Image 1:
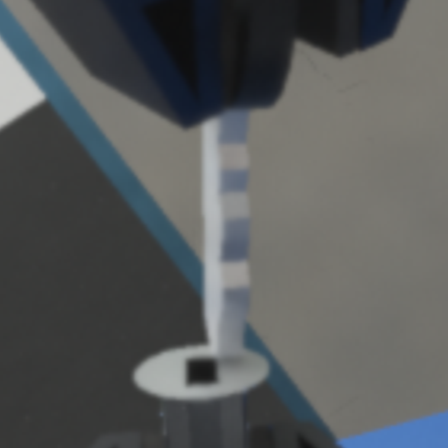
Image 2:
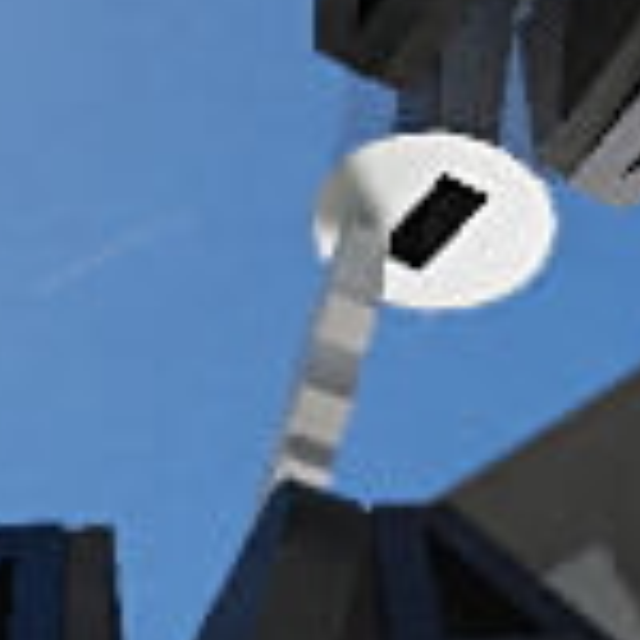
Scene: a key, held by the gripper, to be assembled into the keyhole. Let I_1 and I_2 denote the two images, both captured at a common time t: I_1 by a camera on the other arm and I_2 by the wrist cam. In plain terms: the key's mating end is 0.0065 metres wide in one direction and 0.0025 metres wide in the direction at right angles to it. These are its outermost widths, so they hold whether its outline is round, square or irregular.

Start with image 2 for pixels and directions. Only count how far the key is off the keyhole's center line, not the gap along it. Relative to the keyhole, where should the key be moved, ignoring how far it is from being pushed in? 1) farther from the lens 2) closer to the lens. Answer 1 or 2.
2
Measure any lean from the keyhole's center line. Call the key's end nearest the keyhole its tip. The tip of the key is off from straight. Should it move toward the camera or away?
away
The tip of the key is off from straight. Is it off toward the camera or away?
toward
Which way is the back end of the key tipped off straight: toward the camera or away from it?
The back end is tipped away from the camera.
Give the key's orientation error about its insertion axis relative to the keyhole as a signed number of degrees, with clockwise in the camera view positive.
-13°
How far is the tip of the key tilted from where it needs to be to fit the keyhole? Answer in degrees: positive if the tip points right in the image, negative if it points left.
+5°
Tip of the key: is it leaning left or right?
Right.
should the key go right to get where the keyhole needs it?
yes
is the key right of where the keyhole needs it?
no
